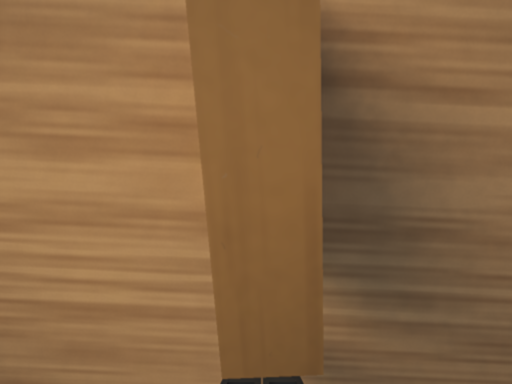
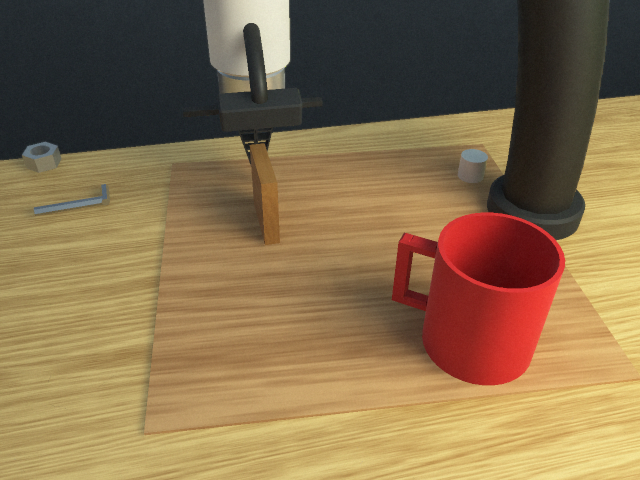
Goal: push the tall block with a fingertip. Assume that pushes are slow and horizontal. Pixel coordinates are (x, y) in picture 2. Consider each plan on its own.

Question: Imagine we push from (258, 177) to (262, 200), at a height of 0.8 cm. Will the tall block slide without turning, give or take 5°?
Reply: Yes

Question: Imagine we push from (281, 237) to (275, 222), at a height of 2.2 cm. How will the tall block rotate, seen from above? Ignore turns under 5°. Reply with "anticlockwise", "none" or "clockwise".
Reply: none

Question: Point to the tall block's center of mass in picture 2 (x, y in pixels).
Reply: (264, 193)

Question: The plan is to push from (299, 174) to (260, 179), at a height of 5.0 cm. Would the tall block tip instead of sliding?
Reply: Yes.

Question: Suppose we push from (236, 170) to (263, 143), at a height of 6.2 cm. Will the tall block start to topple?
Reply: Yes.

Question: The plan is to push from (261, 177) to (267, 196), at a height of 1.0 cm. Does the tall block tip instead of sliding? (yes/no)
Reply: no

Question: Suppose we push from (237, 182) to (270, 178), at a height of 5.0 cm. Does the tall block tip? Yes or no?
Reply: Yes
